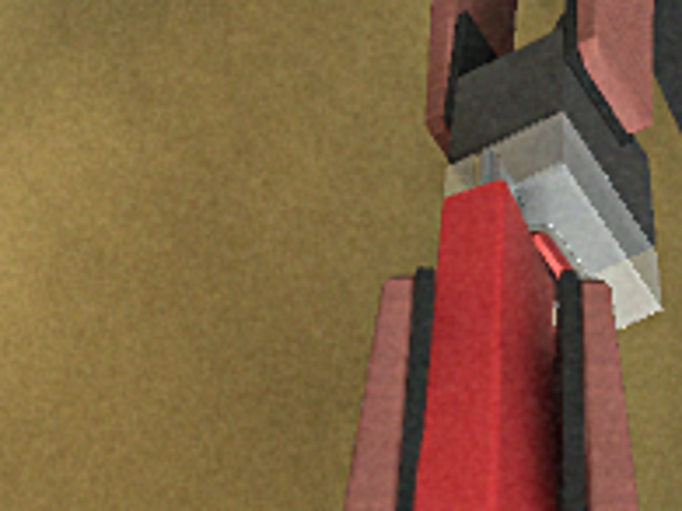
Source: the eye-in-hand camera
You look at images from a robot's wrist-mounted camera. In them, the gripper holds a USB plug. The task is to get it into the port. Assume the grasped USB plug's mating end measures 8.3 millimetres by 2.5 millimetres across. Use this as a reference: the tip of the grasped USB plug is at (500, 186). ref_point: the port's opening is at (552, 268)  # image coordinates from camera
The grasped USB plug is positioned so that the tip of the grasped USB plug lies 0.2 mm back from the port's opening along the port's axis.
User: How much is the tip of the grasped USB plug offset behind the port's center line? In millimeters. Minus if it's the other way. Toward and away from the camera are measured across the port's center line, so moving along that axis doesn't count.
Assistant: -8.8
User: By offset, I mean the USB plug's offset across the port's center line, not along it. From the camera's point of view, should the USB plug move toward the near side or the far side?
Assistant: Toward the far side.
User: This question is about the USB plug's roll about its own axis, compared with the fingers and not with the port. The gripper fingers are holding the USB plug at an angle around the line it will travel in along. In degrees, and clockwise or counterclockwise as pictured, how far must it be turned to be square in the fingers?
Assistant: 23 degrees, clockwise
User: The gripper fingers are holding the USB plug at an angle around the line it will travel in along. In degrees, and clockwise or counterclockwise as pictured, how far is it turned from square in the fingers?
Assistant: 23 degrees, counterclockwise
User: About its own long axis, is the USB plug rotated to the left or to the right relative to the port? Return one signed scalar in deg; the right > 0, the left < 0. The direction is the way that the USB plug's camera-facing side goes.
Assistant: 9
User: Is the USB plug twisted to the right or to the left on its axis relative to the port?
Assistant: right
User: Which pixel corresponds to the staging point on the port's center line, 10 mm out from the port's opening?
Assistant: (551, 350)
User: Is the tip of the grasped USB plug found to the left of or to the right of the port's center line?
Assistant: left
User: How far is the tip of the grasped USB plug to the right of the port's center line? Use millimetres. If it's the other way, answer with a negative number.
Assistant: -4.9
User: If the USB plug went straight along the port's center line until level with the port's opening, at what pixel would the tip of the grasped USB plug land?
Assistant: (500, 185)
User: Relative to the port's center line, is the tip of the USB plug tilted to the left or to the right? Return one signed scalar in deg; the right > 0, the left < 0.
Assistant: -1
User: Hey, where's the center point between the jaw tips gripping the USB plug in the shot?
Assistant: (495, 318)
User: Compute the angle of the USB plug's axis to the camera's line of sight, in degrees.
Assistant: 37°
